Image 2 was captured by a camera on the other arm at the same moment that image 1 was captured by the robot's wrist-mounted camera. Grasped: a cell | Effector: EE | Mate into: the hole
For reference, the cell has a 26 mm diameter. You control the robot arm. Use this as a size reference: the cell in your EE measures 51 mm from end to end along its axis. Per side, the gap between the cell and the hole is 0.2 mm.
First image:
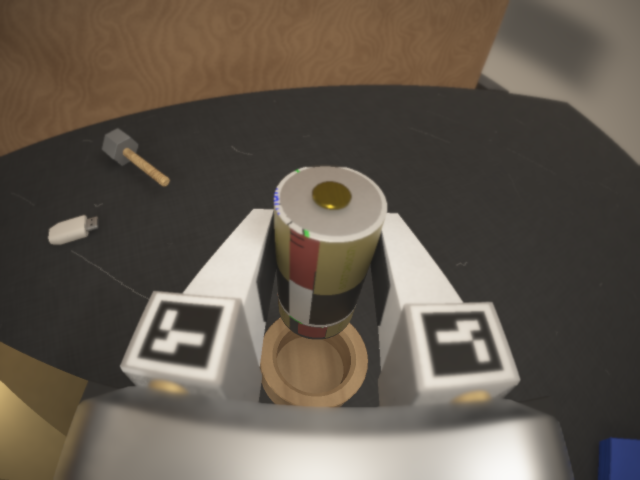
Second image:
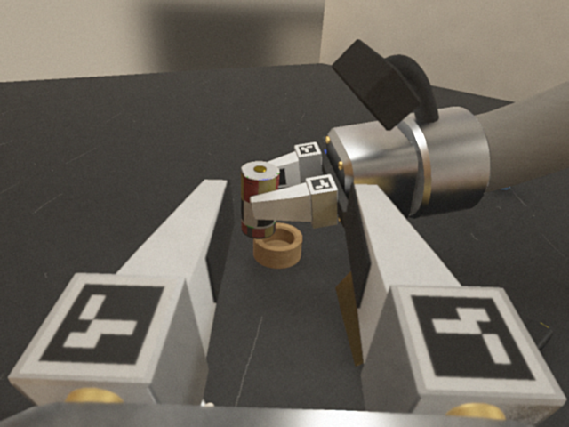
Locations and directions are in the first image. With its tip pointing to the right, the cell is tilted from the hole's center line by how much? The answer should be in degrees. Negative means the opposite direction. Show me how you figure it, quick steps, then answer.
Tip at (315, 305)
50 mm back along its center line: (331, 197)
If it were straight, that would be at (348, 199)
The difference has a component of 16.7 px to the left
At about 4.4 px/mm, that's 16.7 / 4.4 = 3.8 mm
Its top leans asin(3.8 / 50) = 4° that way, so its tip points to the right
Answer: +4
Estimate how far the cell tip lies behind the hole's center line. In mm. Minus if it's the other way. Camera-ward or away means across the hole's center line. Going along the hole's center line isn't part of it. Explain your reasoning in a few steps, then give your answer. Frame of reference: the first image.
The first image: tip at (315, 305), hole at (314, 355)
The second image: tip at (258, 228), hole at (278, 235)
Let g be the gap along the axis, d the offset away from the first image's camera, and s the offset to the right in the first image
s ≈ -5.6 mm
In the first image it looks 16.1 mm out along the axis: 0.37 g + 0.93 d + 0.06 s = 16.1
In the second image it looks 4.6 mm out along the axis: 0.82 g + 0.06 d + 0.56 s = 4.6
Solving: g = 8.4 mm, d = 14.3 mm
Answer: +14.3
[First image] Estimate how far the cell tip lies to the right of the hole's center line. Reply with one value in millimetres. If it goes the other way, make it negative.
-5.6
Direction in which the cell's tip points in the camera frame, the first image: [-0.08, 0.65, 0.76]
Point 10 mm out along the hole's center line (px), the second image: (278, 224)
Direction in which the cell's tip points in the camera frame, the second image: [-0.06, 0.81, 0.58]
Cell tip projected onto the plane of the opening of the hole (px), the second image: (258, 237)
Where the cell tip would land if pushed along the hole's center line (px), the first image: (312, 316)
